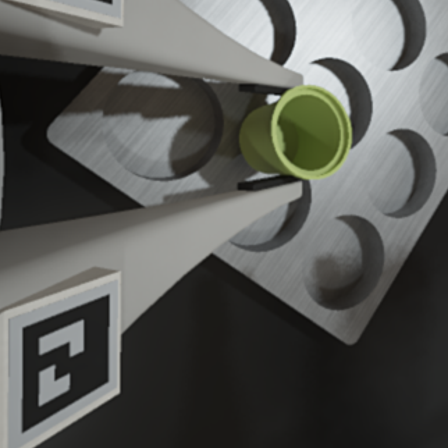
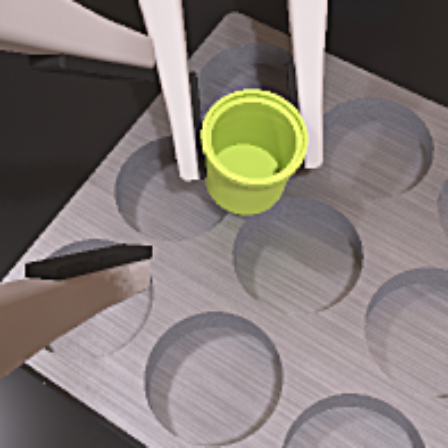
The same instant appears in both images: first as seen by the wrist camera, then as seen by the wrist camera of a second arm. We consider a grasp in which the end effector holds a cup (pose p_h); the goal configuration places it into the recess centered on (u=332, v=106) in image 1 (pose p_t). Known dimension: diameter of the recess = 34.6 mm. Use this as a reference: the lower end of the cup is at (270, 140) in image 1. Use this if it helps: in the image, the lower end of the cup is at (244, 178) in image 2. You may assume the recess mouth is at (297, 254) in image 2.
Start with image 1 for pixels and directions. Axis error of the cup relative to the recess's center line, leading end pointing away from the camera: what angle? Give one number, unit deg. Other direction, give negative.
-7

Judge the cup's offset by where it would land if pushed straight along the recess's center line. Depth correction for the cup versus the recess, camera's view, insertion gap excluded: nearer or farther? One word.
farther

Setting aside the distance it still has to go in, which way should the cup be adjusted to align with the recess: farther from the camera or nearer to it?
Farther

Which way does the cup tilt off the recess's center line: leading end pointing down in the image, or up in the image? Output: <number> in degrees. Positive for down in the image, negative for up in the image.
8

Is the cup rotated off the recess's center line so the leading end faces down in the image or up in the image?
down

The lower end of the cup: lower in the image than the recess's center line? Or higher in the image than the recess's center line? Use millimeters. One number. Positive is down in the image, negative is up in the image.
11.9
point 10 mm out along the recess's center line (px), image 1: (346, 105)
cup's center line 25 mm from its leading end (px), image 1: (313, 131)
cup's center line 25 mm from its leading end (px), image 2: (254, 136)
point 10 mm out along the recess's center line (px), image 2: (297, 236)
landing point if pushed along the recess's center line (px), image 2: (245, 182)
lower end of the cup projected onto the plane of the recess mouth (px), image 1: (268, 140)
